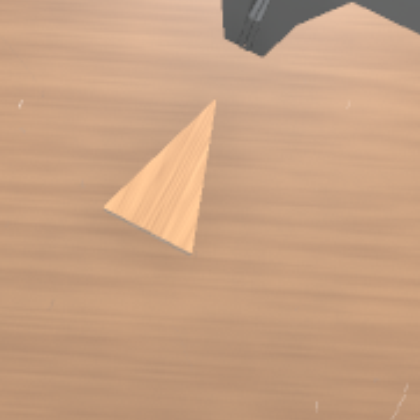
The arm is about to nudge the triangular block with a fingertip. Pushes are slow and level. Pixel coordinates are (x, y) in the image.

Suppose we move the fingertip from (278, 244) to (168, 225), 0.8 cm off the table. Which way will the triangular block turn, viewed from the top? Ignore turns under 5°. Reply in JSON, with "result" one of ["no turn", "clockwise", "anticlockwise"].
{"result": "clockwise"}
